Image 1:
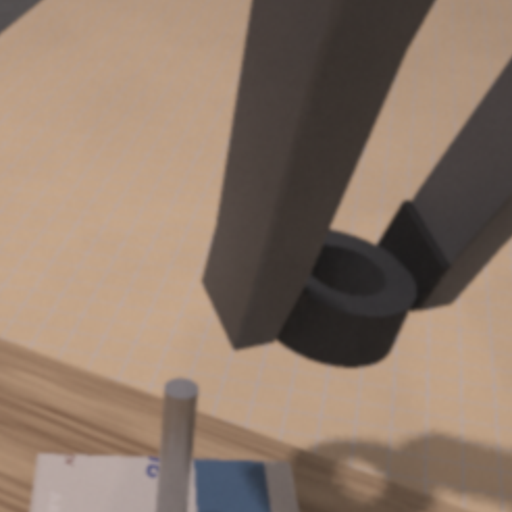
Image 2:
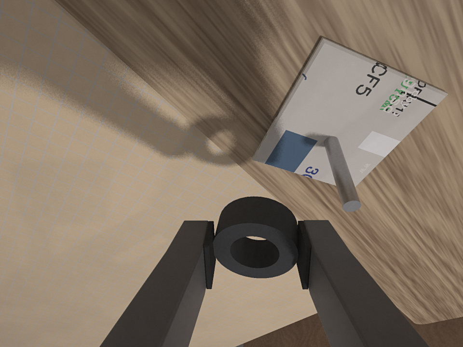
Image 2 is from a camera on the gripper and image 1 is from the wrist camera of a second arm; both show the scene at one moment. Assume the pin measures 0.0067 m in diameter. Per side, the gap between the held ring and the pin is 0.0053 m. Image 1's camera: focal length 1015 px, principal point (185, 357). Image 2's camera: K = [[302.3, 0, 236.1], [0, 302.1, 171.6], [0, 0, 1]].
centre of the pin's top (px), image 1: (181, 388)
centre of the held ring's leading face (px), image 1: (324, 321)
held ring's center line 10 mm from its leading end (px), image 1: (339, 282)
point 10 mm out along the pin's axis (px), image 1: (185, 345)
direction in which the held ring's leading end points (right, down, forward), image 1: [-0.23, 0.76, 0.61]
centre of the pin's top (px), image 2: (351, 206)
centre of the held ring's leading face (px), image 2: (257, 225)
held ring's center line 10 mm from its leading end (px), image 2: (255, 245)
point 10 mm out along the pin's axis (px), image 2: (359, 228)
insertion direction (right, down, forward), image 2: [0.02, -0.70, 0.71]
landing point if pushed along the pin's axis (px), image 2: (257, 216)
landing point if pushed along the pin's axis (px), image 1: (321, 337)
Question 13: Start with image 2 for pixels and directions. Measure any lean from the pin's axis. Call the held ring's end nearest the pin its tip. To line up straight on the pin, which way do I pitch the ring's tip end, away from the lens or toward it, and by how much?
Toward the lens, 9°
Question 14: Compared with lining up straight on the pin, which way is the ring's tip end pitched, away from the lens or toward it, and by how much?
Away from the lens, 9°
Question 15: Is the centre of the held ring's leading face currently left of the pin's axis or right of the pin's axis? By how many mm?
35.8 mm left
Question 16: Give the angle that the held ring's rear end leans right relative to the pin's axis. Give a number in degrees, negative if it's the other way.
-5
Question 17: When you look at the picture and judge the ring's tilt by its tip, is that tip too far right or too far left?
The tip is too far right.
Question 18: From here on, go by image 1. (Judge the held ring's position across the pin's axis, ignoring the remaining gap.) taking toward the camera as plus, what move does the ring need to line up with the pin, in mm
+24.1 mm
